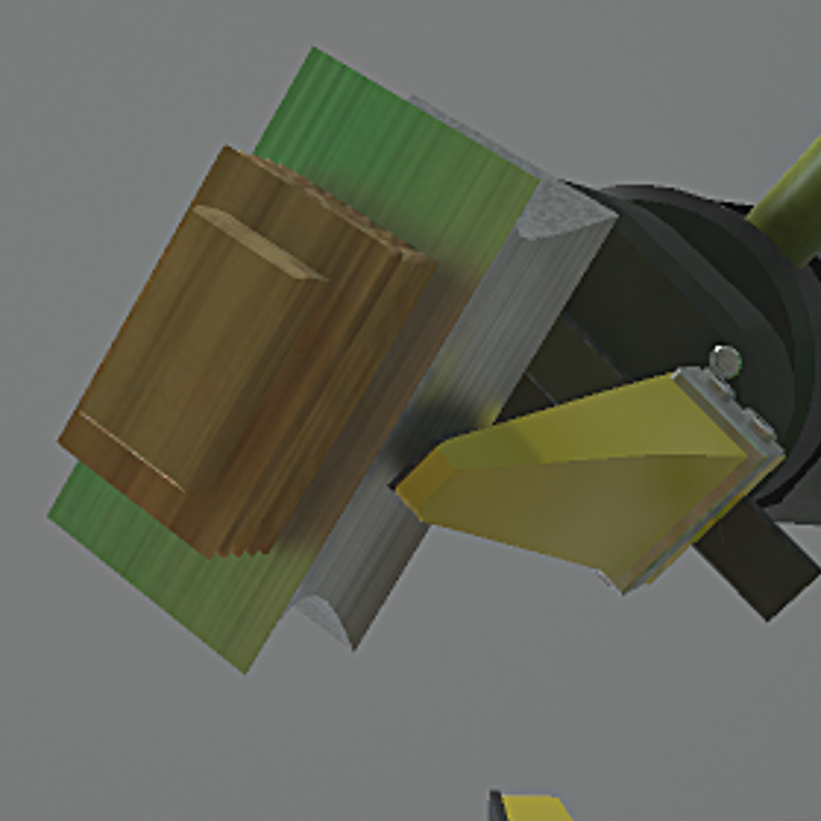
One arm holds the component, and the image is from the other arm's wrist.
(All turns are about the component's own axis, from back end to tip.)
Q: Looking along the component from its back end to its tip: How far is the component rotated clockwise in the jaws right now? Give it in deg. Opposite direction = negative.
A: +14

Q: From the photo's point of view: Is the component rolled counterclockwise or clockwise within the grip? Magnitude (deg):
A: 14° counterclockwise

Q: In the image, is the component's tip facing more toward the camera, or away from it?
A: toward

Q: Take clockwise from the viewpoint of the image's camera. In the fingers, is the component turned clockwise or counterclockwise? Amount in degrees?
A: 14° counterclockwise
